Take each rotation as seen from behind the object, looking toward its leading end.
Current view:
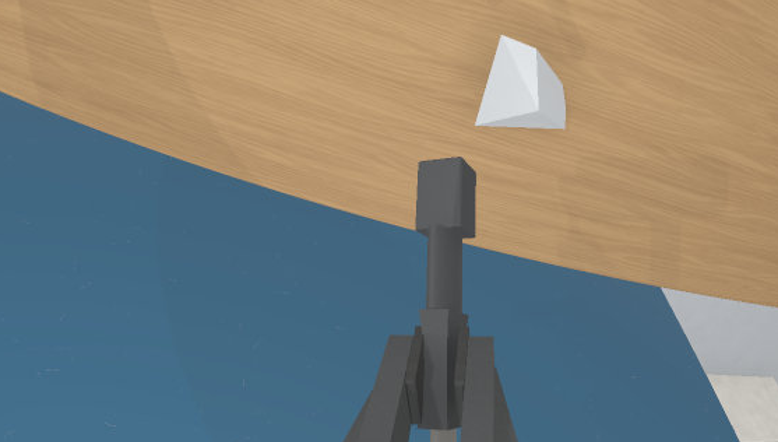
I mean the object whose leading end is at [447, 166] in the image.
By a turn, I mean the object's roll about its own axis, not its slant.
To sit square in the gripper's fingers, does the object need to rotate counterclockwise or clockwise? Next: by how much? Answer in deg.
16° clockwise
